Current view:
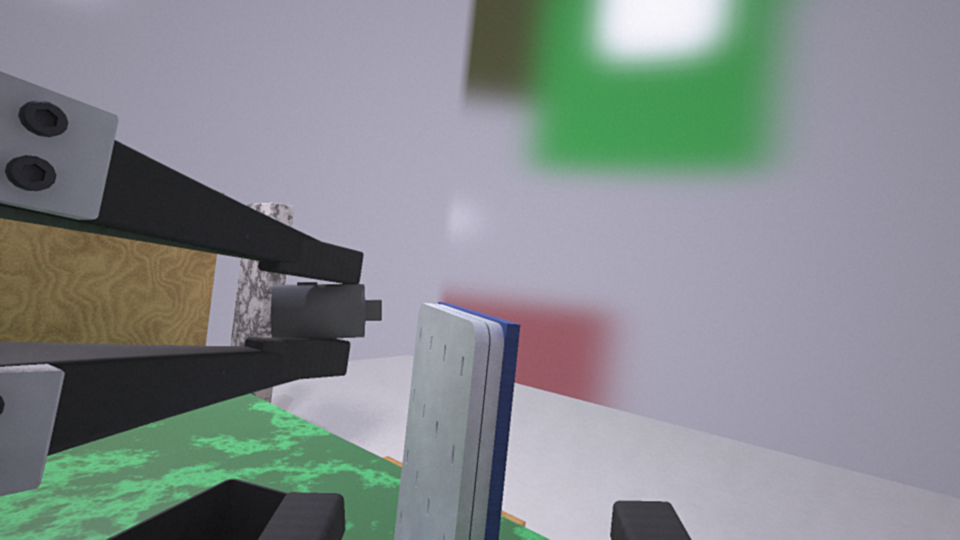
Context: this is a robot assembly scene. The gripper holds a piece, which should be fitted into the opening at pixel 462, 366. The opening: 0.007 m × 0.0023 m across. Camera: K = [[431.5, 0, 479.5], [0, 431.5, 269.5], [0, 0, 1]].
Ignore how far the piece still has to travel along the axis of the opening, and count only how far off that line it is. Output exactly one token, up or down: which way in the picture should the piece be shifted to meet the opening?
down
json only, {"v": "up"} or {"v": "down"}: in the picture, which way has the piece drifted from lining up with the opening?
{"v": "up"}
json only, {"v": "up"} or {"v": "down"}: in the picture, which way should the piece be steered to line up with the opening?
{"v": "down"}
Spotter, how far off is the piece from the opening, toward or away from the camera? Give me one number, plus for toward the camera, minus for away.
+6.6 mm
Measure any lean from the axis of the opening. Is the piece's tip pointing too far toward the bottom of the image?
No
